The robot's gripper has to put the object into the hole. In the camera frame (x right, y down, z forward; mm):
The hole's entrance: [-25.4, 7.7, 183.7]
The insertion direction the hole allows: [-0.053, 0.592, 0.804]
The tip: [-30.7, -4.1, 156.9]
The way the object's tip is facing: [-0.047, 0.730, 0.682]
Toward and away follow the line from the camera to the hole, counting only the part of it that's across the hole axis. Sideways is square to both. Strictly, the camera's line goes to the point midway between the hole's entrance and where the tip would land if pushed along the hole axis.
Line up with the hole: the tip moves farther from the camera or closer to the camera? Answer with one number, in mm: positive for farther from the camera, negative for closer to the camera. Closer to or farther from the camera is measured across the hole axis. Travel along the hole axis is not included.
+4.8
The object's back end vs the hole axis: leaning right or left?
Right
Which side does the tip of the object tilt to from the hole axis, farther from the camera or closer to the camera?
Closer
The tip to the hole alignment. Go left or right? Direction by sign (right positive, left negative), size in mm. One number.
+8.0
